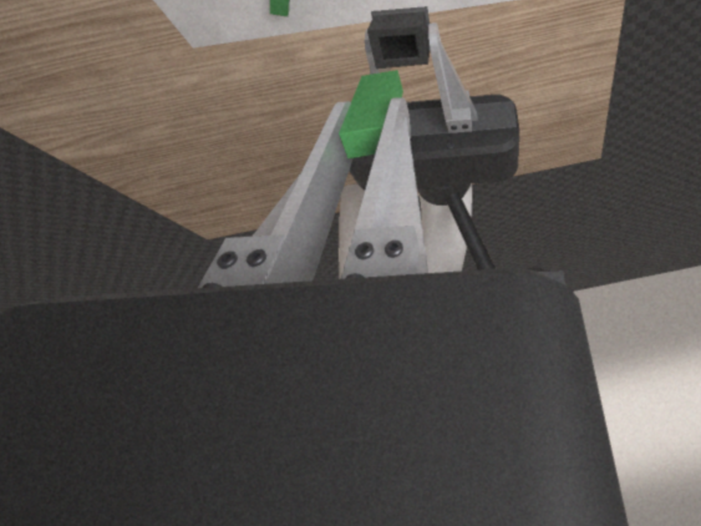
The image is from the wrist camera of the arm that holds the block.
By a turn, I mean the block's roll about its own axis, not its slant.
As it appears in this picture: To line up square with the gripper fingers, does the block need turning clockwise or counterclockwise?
clockwise
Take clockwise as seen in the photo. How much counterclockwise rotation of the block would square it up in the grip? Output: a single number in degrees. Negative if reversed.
-4
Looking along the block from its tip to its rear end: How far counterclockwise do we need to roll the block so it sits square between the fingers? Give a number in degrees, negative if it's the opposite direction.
4
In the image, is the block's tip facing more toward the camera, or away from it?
away
